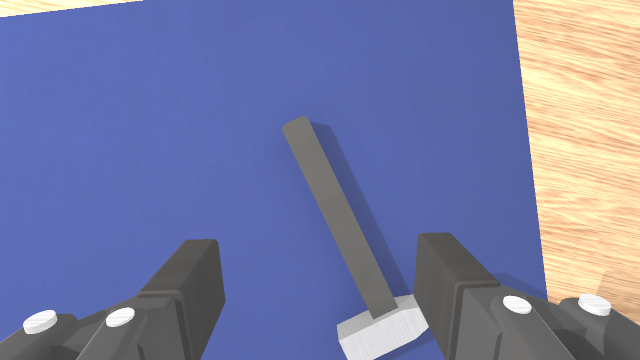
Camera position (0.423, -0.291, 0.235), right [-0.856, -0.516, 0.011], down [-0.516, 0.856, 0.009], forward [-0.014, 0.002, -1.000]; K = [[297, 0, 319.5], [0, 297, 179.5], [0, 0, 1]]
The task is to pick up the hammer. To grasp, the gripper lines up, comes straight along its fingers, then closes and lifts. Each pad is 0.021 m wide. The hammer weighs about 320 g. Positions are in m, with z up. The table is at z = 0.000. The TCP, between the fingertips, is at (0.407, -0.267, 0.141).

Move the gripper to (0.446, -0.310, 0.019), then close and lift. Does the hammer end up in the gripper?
No

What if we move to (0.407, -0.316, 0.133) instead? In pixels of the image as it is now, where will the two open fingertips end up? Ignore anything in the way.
(304, 141) and (480, 137)

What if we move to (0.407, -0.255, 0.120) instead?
(224, 280) and (381, 275)

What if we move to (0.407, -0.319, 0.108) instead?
(309, 143) and (451, 140)

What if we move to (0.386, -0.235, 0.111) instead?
(249, 339) and (394, 335)

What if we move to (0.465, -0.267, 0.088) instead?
(155, 177) and (279, 173)

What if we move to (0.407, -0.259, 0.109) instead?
(236, 264) and (380, 259)

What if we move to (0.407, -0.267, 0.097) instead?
(252, 241) and (383, 237)

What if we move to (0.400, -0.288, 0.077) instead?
(293, 206) and (407, 203)
